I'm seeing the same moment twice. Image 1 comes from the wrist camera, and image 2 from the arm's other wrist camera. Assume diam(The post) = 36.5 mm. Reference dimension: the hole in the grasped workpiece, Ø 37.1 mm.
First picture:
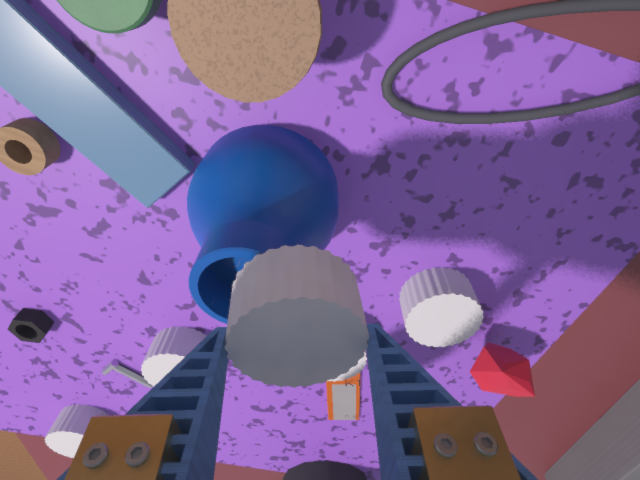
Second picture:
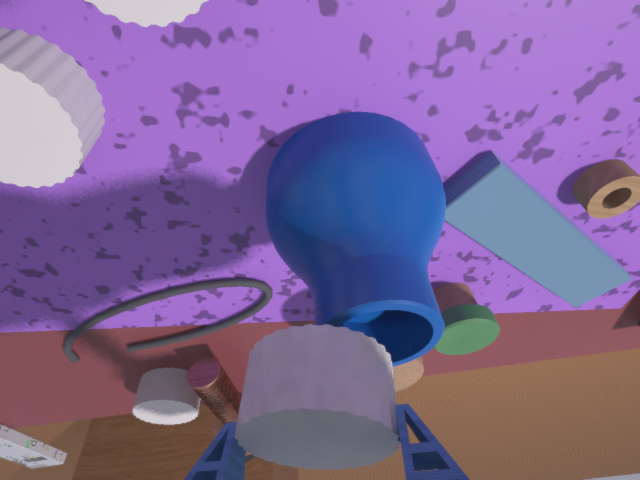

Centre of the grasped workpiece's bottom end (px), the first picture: (295, 293)
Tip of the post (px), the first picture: (242, 292)
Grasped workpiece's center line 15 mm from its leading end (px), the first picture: (297, 330)
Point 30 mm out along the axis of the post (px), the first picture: (222, 366)
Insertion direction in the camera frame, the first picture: [0.02, -0.57, 0.82]
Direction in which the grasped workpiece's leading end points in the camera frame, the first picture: [-0.08, -0.61, 0.79]
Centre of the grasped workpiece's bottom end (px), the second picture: (320, 365)
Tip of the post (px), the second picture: (380, 340)
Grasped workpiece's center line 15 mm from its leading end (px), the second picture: (317, 418)
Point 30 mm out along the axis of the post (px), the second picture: (404, 456)
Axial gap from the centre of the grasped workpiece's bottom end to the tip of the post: 3 mm
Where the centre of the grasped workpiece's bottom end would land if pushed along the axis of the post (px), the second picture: (319, 355)
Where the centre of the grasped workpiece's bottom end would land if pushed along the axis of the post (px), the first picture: (296, 287)
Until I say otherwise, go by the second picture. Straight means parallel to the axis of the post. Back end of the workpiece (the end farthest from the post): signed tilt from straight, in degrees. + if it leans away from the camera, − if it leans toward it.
-2°
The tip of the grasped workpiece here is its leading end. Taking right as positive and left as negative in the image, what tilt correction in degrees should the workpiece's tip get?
-6°
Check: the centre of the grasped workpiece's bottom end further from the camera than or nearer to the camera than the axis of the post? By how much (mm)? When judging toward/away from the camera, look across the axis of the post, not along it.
4 mm further
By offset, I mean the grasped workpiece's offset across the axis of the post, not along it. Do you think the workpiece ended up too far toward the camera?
No
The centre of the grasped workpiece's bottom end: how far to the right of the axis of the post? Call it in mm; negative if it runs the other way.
-18
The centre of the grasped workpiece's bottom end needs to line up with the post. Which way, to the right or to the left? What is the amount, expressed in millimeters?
18 mm right
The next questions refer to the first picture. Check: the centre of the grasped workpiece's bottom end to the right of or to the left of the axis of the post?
Right
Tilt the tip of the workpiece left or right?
Right
